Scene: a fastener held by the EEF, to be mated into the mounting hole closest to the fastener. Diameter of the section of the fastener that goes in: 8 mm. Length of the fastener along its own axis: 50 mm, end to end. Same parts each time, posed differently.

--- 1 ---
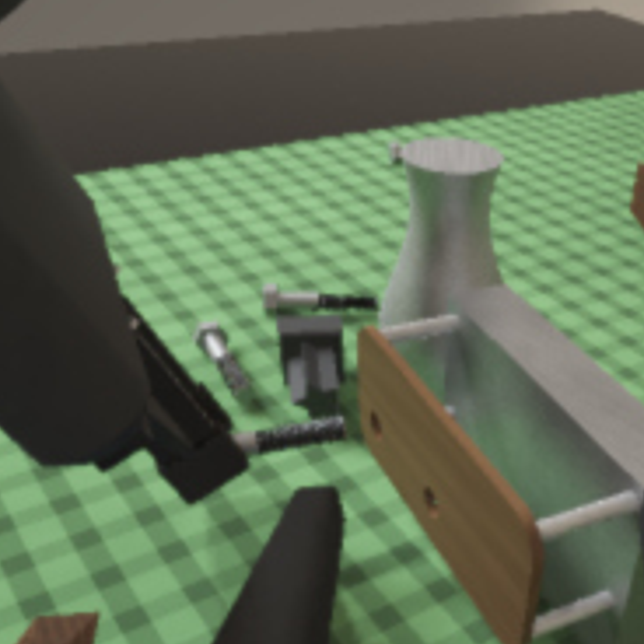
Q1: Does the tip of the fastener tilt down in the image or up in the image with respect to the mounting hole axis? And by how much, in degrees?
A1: 4° down
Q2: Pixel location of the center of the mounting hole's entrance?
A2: (376, 426)
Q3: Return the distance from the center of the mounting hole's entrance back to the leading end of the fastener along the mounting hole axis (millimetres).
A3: 10

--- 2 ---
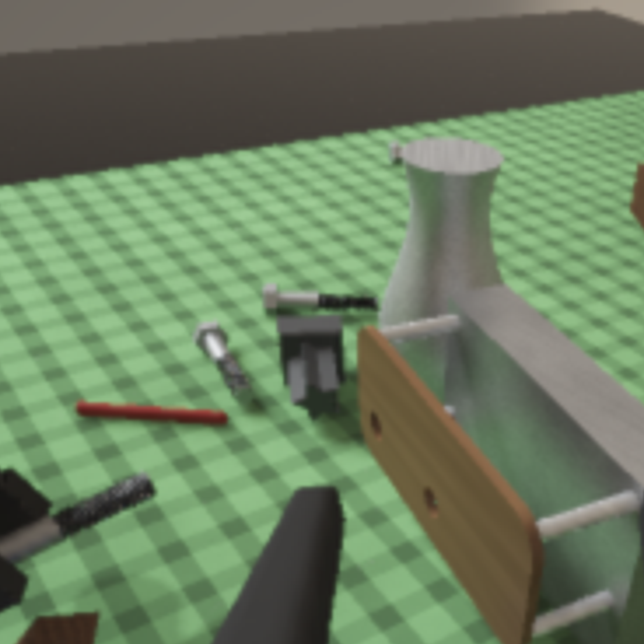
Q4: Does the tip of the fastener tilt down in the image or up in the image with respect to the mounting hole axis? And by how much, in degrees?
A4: 12° up
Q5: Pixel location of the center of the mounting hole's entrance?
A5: (376, 426)
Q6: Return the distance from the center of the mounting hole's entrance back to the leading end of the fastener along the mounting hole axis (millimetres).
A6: 67

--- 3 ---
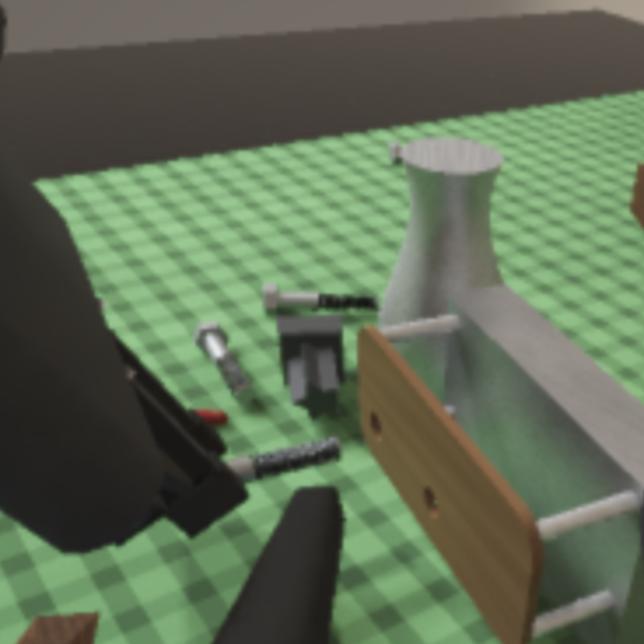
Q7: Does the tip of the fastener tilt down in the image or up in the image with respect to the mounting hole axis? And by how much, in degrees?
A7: 1° down
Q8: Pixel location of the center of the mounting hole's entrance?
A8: (376, 426)
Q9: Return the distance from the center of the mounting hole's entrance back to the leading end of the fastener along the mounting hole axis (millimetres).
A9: 14

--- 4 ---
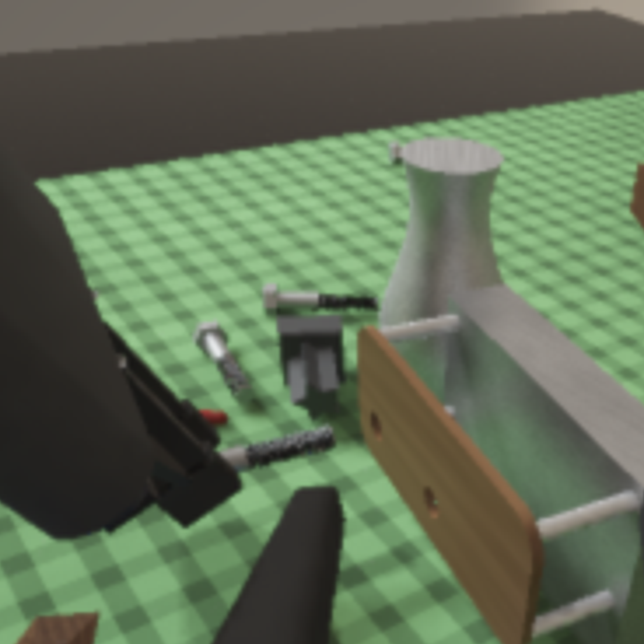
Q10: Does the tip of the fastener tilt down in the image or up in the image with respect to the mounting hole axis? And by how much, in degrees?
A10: 0°
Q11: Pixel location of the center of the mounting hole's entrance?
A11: (376, 426)
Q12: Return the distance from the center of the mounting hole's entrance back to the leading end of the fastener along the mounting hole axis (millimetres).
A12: 14

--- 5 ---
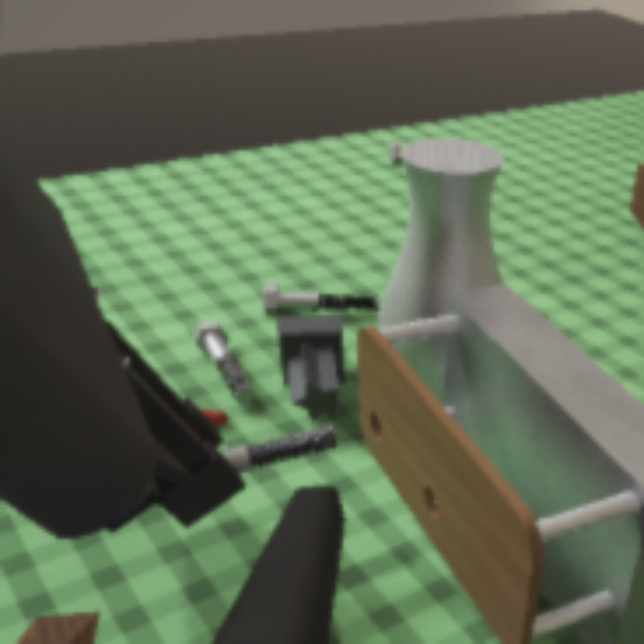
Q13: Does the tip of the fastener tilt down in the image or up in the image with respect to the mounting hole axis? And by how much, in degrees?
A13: 0°
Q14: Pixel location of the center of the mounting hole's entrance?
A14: (376, 426)
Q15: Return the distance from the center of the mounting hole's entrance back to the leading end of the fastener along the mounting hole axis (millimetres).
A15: 14

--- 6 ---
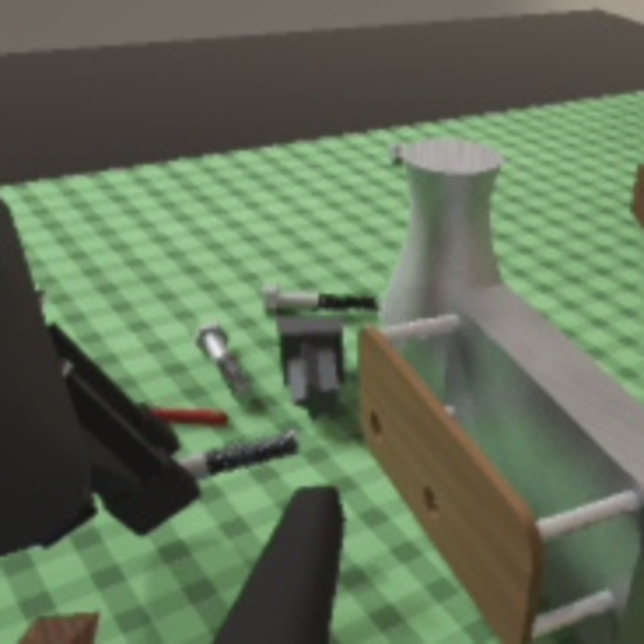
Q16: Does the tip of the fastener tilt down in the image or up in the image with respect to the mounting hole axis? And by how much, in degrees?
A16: 0°
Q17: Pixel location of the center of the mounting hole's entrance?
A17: (376, 426)
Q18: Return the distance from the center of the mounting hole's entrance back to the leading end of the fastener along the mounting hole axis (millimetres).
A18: 26

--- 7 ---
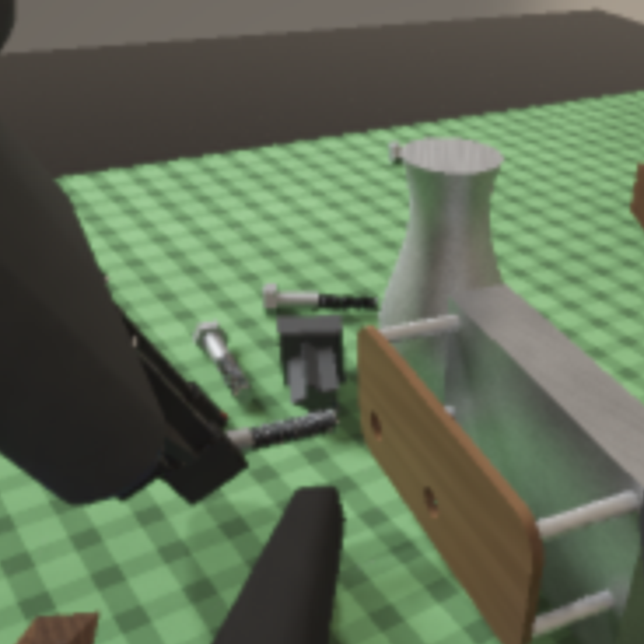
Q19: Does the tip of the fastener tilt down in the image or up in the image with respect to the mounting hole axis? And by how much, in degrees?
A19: 1° down
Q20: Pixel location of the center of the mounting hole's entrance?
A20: (376, 426)
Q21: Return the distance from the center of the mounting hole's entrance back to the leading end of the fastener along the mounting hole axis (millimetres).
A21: 10

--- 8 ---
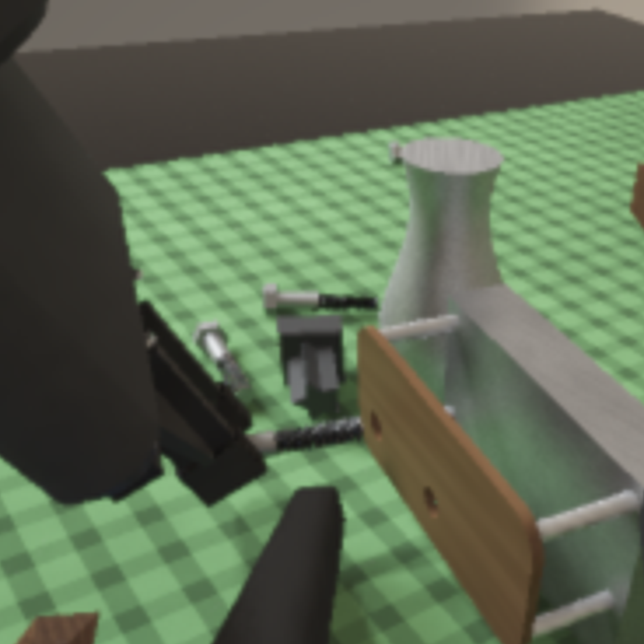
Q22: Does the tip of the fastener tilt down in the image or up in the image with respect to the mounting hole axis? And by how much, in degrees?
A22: 4° down
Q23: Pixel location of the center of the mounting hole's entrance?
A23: (376, 426)
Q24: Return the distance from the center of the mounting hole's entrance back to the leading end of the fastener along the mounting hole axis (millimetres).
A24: 5
